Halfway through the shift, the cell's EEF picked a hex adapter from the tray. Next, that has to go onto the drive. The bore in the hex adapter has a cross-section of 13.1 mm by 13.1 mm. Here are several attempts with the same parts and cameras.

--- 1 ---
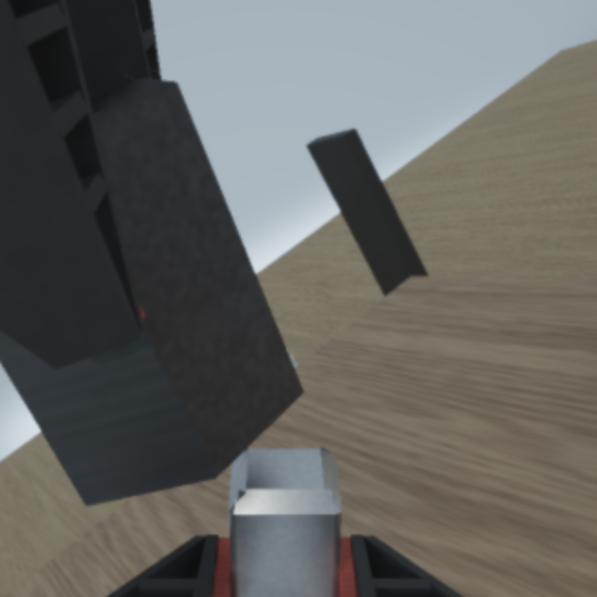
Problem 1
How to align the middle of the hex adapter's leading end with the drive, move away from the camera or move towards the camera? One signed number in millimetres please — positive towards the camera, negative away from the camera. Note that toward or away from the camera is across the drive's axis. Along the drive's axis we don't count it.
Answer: 2

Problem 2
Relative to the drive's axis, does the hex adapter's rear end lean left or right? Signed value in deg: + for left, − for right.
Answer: 20
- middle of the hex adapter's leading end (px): (181, 423)

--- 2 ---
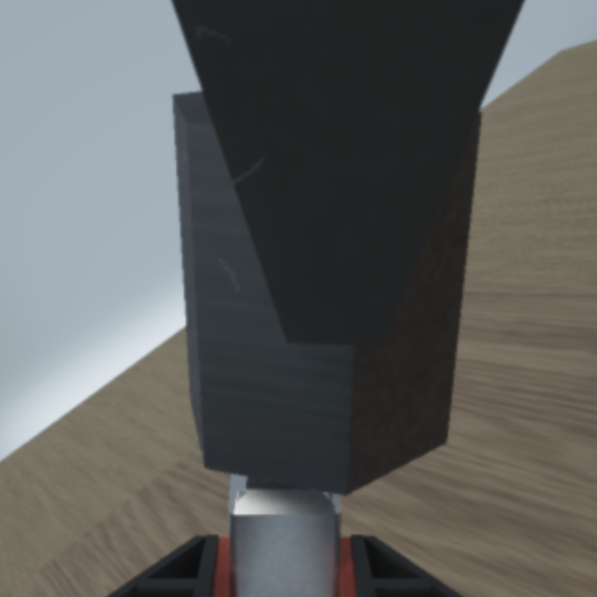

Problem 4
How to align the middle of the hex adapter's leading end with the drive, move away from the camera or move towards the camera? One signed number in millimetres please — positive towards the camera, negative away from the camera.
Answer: 0

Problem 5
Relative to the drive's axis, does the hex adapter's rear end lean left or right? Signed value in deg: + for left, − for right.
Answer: 0
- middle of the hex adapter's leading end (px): (312, 422)

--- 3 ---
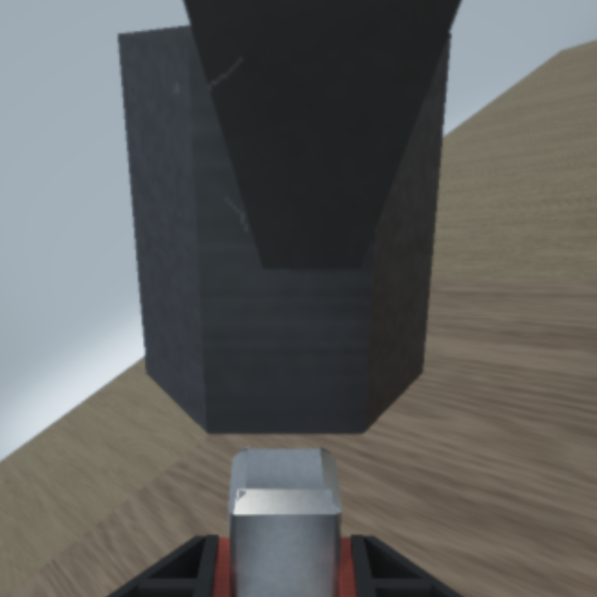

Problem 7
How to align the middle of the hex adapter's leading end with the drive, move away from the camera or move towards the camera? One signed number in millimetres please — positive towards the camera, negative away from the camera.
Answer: 0

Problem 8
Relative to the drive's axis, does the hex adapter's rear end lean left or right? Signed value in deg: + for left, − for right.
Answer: 0
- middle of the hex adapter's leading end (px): (284, 375)

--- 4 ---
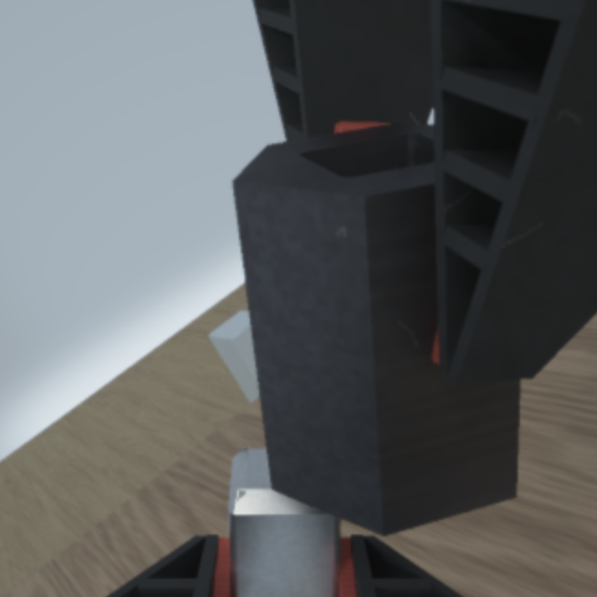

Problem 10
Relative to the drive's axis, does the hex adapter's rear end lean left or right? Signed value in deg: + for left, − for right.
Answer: 6
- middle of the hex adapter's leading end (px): (396, 458)

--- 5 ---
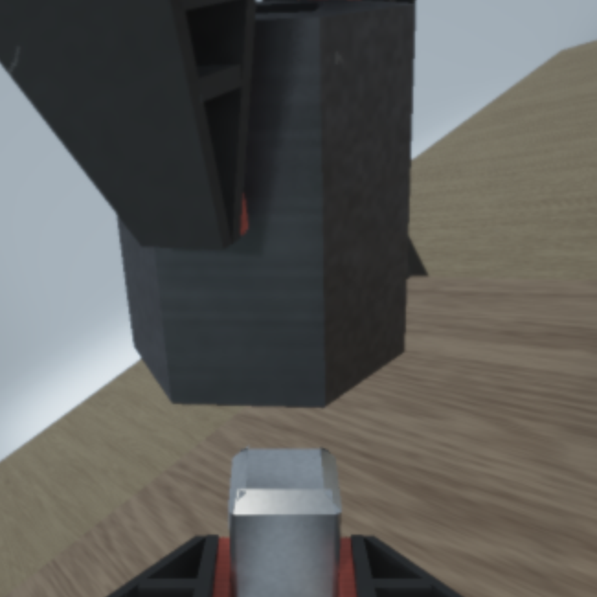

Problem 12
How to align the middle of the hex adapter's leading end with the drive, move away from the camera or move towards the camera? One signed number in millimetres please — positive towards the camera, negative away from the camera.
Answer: 2

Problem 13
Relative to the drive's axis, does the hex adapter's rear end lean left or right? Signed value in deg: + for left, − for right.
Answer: 2
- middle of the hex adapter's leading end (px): (266, 351)

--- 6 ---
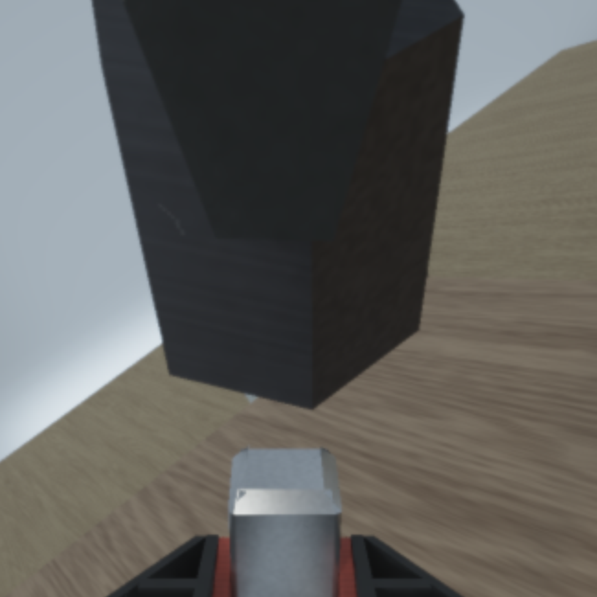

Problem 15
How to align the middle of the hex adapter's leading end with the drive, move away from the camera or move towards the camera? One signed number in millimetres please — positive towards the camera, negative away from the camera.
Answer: 3

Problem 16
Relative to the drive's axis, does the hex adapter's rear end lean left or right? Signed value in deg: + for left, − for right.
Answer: 2
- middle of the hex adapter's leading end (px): (281, 301)
